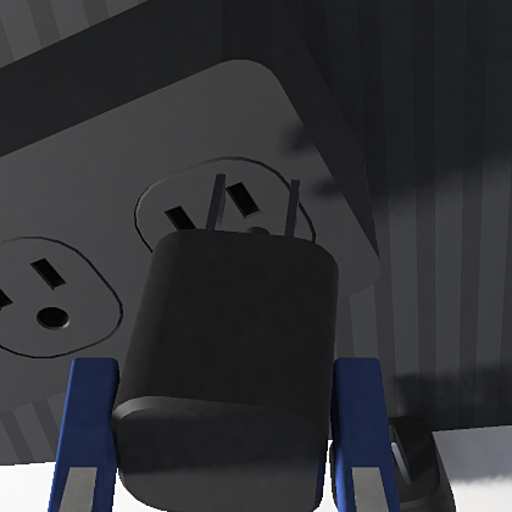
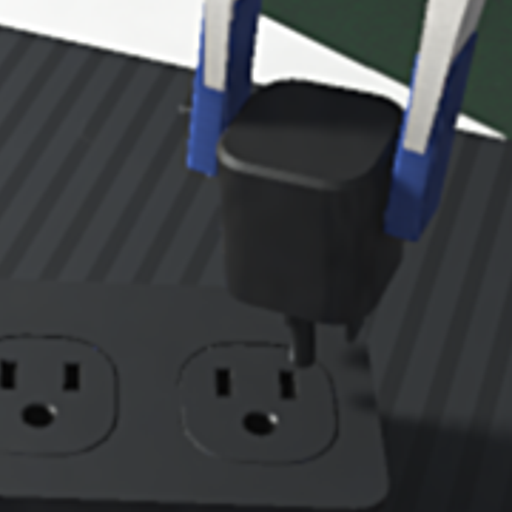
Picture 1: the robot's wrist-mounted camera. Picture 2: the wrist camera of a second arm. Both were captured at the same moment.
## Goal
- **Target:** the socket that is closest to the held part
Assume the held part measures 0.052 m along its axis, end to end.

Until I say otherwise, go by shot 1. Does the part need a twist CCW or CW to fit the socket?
It needs a 26.5° twist CCW.
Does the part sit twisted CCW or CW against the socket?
It sits twisted 26.5° CW.
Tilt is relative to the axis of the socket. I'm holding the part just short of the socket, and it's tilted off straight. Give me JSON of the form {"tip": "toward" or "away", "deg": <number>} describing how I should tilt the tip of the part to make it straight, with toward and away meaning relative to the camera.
{"tip": "away", "deg": 3.2}
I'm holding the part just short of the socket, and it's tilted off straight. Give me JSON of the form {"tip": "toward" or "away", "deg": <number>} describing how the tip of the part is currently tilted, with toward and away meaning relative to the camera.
{"tip": "toward", "deg": 3.2}
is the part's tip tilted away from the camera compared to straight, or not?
no
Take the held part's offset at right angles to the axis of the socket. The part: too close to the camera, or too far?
Too close
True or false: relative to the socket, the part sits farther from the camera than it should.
False
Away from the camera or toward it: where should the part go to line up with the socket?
Away from it
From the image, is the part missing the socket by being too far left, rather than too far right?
No
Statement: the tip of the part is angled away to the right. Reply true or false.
true
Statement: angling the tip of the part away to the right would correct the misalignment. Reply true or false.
false
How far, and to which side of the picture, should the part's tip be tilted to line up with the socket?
7.1° to the left
